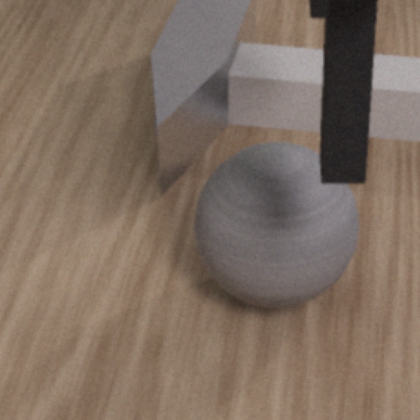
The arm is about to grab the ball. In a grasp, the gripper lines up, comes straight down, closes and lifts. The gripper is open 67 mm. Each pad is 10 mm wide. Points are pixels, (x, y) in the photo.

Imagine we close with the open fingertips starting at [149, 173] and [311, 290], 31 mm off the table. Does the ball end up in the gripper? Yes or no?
No
